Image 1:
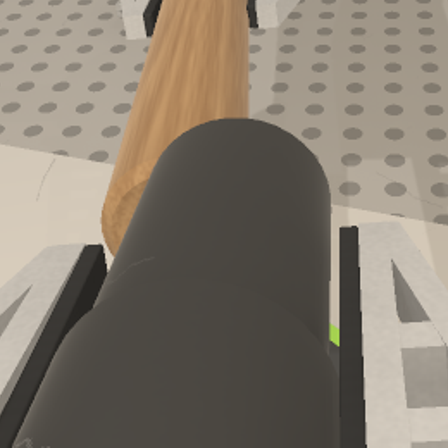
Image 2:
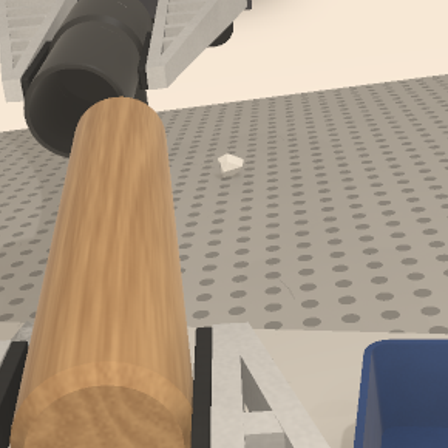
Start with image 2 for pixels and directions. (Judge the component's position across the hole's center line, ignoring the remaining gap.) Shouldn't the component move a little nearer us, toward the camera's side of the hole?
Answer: Yes
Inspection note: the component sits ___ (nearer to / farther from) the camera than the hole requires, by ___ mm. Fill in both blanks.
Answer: Farther from, 0.8 mm
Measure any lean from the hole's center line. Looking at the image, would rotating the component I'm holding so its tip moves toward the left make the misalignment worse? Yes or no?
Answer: Yes
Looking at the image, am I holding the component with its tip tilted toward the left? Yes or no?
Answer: Yes
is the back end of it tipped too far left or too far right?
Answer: right
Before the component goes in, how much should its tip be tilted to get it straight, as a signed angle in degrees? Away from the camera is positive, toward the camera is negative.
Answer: -5°
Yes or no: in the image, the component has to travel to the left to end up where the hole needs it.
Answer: Yes
